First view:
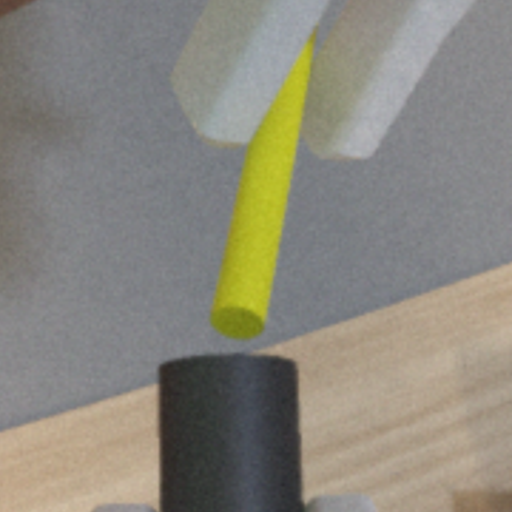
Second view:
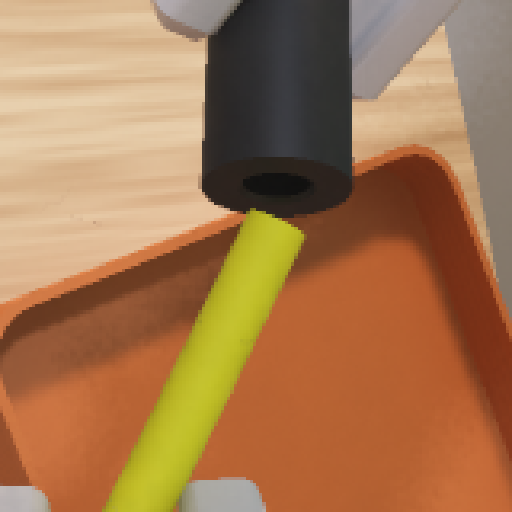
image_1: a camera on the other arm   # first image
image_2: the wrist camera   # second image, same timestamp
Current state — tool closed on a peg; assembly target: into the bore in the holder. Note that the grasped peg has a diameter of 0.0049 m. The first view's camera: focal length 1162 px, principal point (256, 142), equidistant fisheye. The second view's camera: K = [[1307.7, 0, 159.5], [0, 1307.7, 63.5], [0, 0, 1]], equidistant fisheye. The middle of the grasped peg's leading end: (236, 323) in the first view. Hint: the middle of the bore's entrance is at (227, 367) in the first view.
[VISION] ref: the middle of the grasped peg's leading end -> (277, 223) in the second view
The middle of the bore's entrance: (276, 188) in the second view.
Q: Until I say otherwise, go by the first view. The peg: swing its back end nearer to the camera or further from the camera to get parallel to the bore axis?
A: nearer
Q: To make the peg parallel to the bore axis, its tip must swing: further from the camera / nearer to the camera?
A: further
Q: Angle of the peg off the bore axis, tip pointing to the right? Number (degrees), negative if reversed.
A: -11
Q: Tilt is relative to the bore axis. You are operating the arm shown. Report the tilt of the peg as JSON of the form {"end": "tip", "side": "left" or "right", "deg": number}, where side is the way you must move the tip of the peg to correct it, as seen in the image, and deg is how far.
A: {"end": "tip", "side": "right", "deg": 11}
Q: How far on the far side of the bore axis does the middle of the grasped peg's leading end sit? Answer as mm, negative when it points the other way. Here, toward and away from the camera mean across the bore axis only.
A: -1.2
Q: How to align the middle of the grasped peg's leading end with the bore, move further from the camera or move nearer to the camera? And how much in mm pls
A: 1.2 mm further
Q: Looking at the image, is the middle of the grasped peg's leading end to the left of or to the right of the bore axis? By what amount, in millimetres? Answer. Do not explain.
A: 0.9 mm right
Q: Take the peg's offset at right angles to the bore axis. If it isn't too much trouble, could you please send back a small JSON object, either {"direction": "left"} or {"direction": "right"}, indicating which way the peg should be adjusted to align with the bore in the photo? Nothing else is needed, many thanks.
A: {"direction": "left"}
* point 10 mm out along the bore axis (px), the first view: (224, 258)
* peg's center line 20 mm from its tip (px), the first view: (268, 163)
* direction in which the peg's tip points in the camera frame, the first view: [-0.15, 0.69, -0.71]
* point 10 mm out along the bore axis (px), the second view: (274, 306)
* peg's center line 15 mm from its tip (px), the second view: (194, 396)
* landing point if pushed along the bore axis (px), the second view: (277, 180)
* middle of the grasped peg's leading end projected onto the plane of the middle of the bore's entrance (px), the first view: (238, 364)
